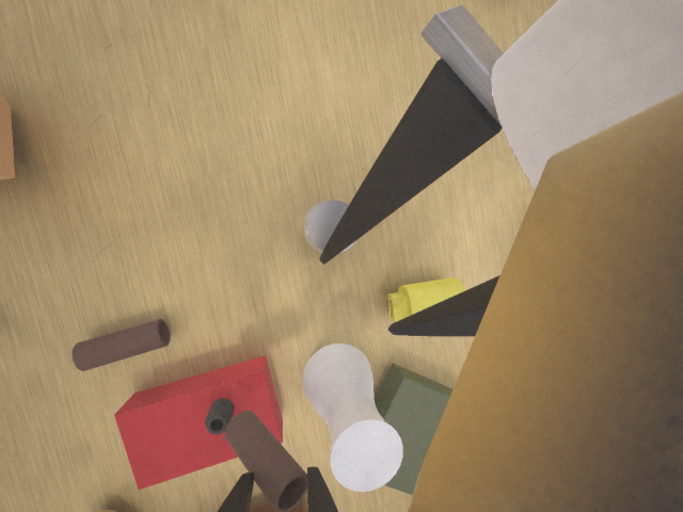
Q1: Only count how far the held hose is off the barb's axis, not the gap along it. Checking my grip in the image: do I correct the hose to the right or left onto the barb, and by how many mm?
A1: Left, 10.9 mm
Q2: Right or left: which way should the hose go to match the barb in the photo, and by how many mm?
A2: Left, 10.9 mm
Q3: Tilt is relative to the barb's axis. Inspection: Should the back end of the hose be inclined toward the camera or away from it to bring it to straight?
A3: The back end should be inclined 2° toward the camera.
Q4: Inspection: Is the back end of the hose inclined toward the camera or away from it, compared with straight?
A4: The back end is inclined 2° away from the camera.
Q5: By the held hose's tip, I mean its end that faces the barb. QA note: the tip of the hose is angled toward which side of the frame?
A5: Left
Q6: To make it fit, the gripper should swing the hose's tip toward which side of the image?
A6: Right
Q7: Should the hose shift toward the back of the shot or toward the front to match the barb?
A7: Toward the back
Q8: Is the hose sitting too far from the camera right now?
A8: No
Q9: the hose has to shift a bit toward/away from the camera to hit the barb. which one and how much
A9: away, 7.6 mm
